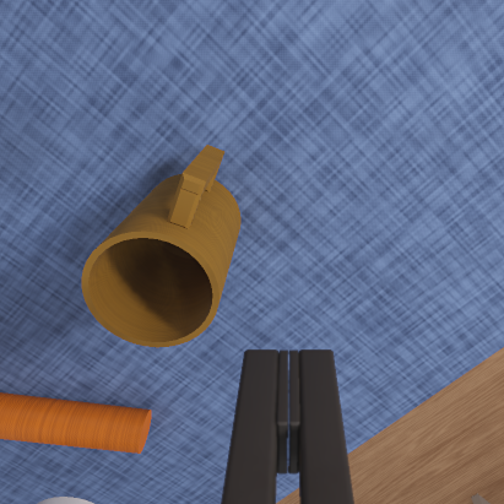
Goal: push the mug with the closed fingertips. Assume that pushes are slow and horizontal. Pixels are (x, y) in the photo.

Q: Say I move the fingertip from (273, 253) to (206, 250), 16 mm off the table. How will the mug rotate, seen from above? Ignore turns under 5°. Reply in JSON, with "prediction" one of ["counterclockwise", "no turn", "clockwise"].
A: {"prediction": "clockwise"}
